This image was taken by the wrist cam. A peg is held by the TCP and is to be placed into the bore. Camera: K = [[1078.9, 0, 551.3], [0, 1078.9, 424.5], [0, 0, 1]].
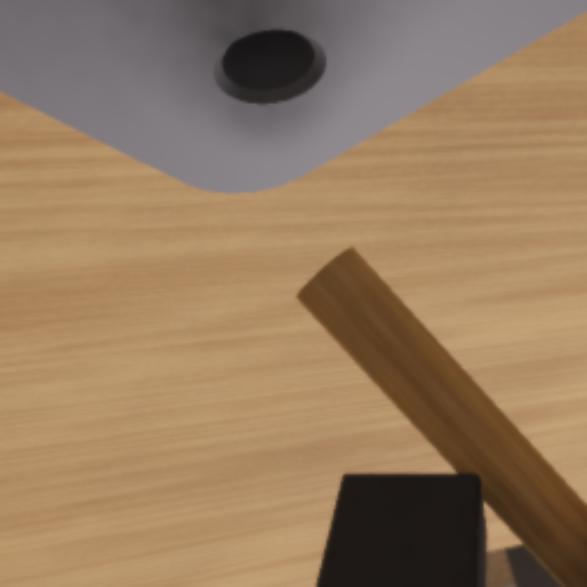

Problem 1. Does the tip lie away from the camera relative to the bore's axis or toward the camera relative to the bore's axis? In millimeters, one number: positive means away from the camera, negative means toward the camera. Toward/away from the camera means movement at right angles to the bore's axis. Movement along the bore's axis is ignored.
13

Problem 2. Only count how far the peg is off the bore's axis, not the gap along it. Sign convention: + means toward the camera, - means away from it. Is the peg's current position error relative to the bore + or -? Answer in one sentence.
The error is -.

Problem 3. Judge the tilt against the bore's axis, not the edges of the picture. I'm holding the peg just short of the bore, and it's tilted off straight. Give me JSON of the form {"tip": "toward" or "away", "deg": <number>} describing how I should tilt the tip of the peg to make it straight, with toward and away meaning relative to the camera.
{"tip": "away", "deg": 19}

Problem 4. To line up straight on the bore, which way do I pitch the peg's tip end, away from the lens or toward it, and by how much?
Away from the lens, 19°

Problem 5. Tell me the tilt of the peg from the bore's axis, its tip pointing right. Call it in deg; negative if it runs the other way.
-28

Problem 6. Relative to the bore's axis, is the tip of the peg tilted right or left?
Left
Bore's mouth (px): (271, 68)
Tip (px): (324, 272)
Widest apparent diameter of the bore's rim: 93 px
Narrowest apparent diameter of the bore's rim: 60 px
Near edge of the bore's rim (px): (262, 38)
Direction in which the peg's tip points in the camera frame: [-0.67, -0.74, -0.11]
